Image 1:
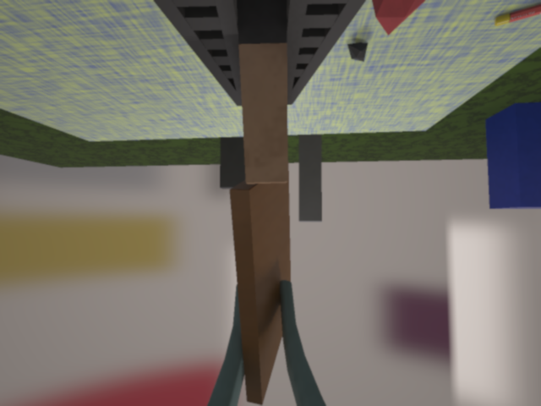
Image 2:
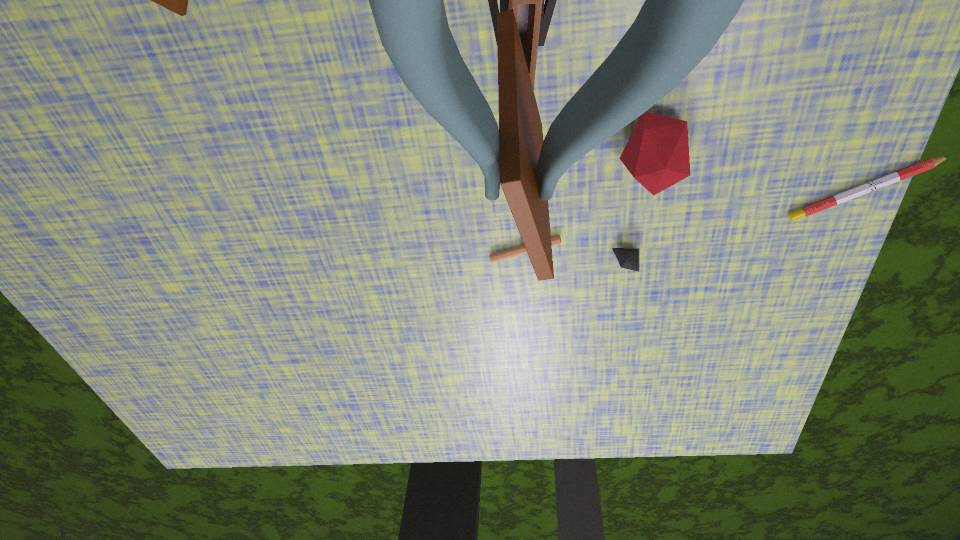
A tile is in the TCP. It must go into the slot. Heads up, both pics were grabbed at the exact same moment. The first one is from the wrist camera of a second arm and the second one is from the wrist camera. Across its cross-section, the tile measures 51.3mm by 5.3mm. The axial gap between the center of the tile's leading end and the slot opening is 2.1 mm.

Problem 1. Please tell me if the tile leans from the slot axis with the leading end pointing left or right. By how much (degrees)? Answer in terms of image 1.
Left, 1°
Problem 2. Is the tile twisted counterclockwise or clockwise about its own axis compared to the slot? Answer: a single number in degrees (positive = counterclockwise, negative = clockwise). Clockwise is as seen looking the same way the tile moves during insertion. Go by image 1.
+16
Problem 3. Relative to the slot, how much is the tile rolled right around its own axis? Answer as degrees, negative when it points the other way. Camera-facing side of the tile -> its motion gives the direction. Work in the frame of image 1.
-16
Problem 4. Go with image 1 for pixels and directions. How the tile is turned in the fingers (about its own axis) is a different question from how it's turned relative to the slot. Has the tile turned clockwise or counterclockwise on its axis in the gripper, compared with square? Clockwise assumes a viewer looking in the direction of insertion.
Counterclockwise
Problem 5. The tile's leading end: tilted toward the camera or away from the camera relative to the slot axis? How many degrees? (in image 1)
Away, 1°
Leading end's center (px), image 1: (266, 171)
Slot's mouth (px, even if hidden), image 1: (266, 165)
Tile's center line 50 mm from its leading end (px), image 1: (271, 299)
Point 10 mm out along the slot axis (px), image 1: (267, 194)
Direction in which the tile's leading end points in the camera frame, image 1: [-0.04, -0.96, -0.28]
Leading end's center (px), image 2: (521, 74)
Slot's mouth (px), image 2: (521, 71)
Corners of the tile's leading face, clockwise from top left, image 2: (496, 12), (513, 8), (542, 124), (529, 127)
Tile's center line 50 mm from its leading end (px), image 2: (527, 182)
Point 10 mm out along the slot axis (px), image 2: (522, 90)
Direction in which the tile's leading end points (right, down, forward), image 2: [0.00, -0.85, 0.52]
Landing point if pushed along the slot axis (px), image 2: (521, 71)
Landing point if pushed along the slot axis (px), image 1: (266, 165)
